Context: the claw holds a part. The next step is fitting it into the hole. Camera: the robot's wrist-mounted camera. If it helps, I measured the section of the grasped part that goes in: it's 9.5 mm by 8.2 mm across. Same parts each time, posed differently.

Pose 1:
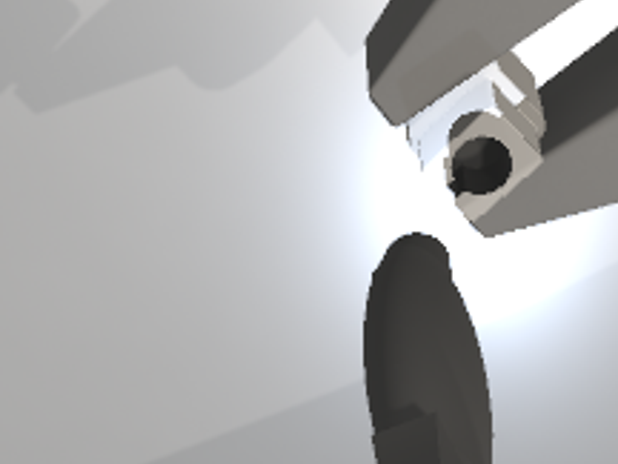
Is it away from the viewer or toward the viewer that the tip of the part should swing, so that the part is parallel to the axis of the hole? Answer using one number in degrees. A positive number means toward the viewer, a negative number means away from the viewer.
0
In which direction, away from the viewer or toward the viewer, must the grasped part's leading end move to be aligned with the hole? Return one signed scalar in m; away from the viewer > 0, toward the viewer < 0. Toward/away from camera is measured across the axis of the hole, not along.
0.0047
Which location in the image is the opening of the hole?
(481, 166)

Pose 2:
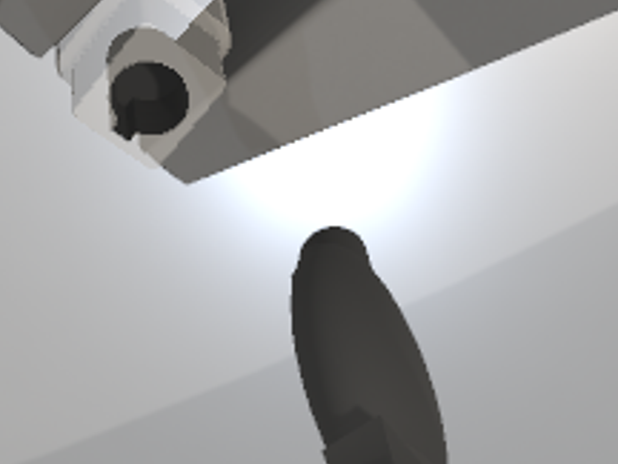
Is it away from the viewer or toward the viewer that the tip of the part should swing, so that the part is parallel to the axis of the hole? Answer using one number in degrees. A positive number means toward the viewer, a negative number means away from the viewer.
3
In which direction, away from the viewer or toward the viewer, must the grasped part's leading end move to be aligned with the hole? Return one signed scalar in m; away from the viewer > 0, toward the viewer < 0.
-0.0208
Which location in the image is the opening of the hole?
(149, 99)

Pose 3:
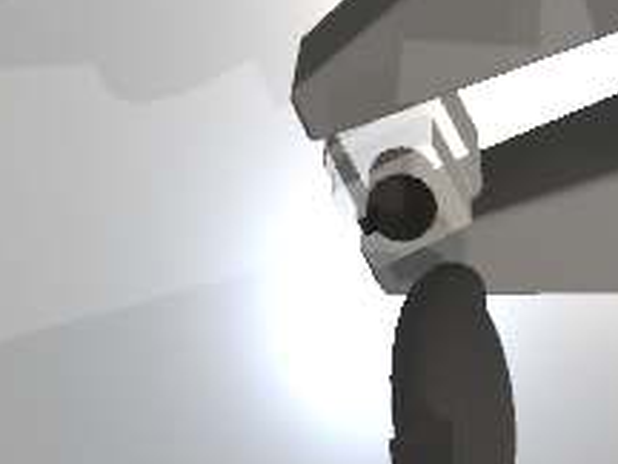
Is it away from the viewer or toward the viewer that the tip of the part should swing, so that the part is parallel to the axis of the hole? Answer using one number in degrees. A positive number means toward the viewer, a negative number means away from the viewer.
0
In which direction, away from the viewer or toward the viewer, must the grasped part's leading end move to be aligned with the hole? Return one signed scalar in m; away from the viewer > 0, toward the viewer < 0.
-0.0104
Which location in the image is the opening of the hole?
(401, 208)

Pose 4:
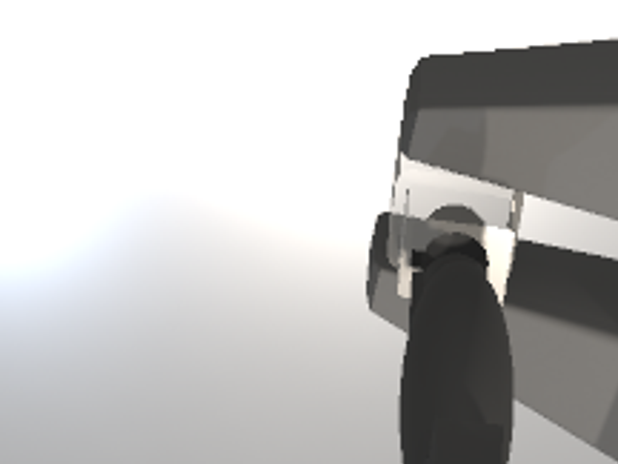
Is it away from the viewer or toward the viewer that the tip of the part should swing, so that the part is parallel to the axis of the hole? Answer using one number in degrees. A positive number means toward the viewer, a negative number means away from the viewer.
0
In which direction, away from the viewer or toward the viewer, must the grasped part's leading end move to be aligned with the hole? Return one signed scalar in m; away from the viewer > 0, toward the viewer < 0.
0.0000
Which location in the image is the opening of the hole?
(455, 263)

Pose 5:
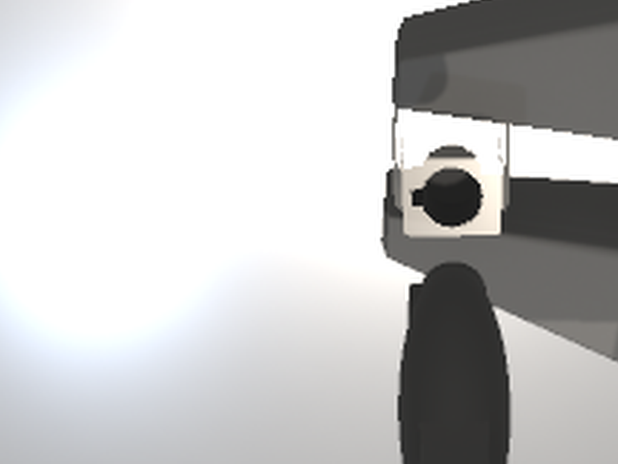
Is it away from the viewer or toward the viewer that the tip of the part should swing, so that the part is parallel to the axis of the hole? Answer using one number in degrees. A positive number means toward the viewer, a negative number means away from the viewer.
0
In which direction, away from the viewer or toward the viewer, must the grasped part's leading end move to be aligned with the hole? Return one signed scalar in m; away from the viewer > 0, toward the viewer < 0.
0.0000
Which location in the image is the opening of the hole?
(451, 197)

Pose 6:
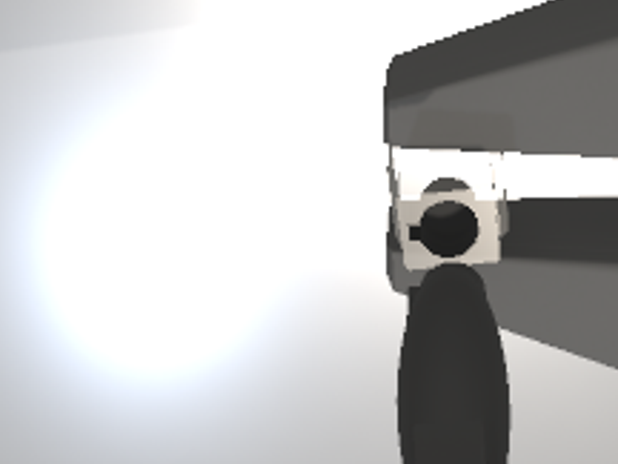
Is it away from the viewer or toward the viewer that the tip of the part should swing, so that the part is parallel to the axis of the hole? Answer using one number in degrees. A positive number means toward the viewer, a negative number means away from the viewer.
0
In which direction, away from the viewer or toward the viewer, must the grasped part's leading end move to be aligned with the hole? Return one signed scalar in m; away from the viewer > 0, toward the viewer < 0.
0.0048
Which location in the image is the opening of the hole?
(448, 229)
